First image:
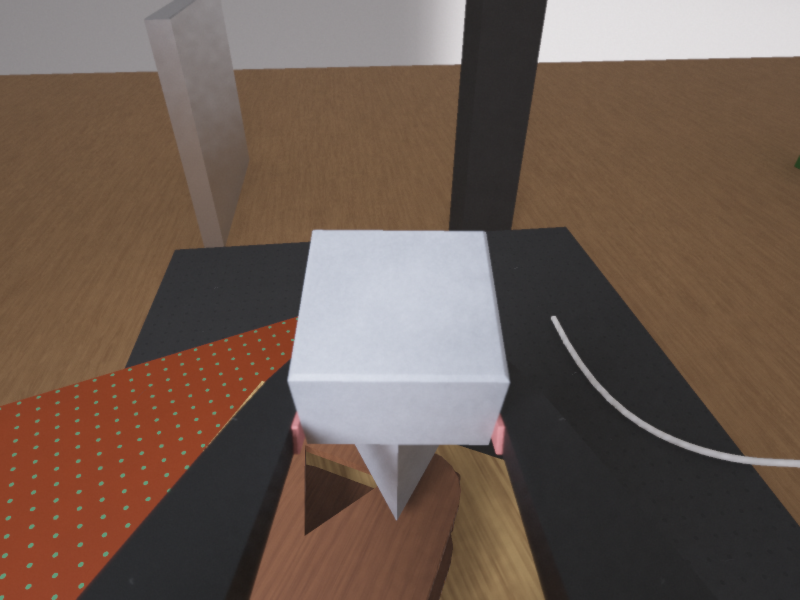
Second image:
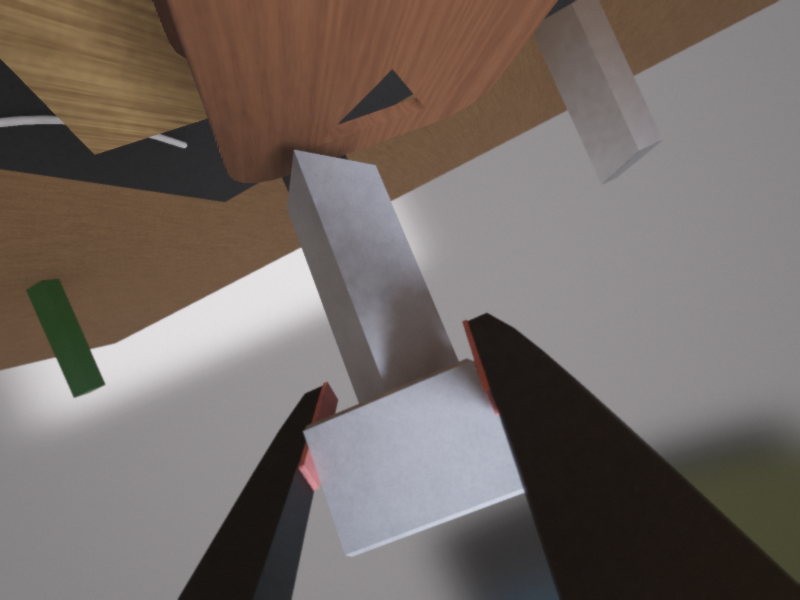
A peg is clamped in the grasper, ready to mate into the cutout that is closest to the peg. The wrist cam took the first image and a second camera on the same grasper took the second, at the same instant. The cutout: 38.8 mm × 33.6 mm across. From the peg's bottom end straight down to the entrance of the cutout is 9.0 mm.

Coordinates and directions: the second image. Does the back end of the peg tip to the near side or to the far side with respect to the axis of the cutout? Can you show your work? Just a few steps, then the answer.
If it were straight, the peg would be seen about 73° from end-on
It's seen about 61° from end-on
Its back end leans 73 - 61 = 12° to the near side, so its tip points to the far side
Final answer: Near side
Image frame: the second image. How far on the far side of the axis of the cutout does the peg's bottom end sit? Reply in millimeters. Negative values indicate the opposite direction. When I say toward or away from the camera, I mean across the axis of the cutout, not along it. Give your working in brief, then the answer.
The second image: tip at [318, 174], cutout at [377, 110]
The first image: tip at [397, 469], cutout at [334, 483]
Let g be the gap along the axis, d the offset away from the second image's camera, and s the offset to the right in the second image
s ≈ -24.0 mm
In the second image it looks 8.8 mm out along the axis: 0.94 g + 0.35 d + 0.03 s = 8.8
In the first image it looks 0.7 mm out along the axis: 0.55 g + 0.79 d + 0.27 s = 0.7
Solving: g = 9.1 mm, d = 2.8 mm
Final answer: 2.8
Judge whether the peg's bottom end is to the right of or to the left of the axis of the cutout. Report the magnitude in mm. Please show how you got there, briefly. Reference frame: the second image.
Tip at [318, 174], cutout at [377, 110]
Gap along the axis ≈ 9.0 mm
Pushed straight in, it lands at [306, 147]
Its miss has a component of 80.0 px left
Scale that way ≈ 3.33 px/mm
Offset = 80.0 / 3.33 = 24.0 mm
Final answer: Left, 24.0 mm
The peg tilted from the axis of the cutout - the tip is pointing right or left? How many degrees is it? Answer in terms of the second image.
Right, 2°
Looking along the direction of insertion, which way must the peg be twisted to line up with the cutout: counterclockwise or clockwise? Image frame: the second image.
clockwise
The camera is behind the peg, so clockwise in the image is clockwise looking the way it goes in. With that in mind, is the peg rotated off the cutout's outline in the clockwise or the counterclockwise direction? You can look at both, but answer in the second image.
It's rotated off in the counterclockwise direction.
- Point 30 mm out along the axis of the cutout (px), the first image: [327, 434]
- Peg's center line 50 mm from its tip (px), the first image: [397, 405]
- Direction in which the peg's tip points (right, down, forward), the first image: [-0.01, 0.64, 0.77]
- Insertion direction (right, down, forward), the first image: [-0.01, 0.79, 0.61]
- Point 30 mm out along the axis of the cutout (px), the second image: [419, 202]
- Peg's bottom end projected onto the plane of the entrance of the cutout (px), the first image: [396, 483]
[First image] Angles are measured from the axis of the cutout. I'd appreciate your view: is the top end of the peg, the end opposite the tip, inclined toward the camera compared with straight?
Yes
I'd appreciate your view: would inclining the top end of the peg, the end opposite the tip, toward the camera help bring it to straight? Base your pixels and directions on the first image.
No
